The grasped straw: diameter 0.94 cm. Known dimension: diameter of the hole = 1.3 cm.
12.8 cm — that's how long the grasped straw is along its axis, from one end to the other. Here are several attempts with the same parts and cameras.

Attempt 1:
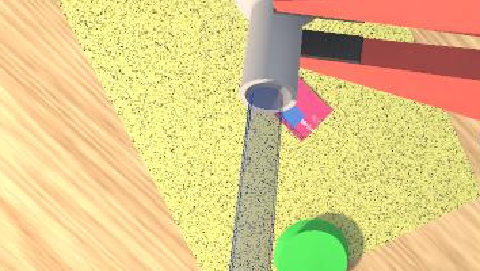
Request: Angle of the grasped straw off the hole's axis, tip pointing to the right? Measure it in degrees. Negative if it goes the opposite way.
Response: -1
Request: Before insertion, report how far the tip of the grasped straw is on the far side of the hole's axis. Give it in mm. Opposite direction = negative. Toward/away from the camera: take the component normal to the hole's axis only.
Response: -2.9
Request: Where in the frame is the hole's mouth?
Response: (268, 96)
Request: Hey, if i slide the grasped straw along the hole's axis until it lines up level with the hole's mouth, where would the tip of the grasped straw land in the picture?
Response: (267, 90)

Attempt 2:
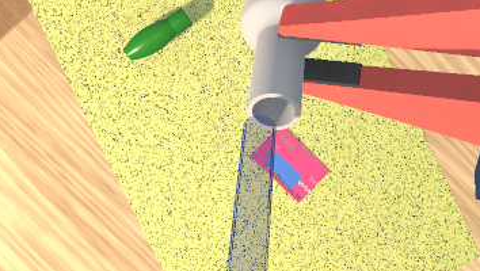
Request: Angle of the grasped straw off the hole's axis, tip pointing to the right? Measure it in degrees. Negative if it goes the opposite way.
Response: -1
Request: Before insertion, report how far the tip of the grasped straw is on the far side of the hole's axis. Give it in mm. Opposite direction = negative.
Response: -2.1
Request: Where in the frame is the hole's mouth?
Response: (273, 112)
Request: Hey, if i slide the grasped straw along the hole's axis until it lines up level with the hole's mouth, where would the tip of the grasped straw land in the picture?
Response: (262, 106)
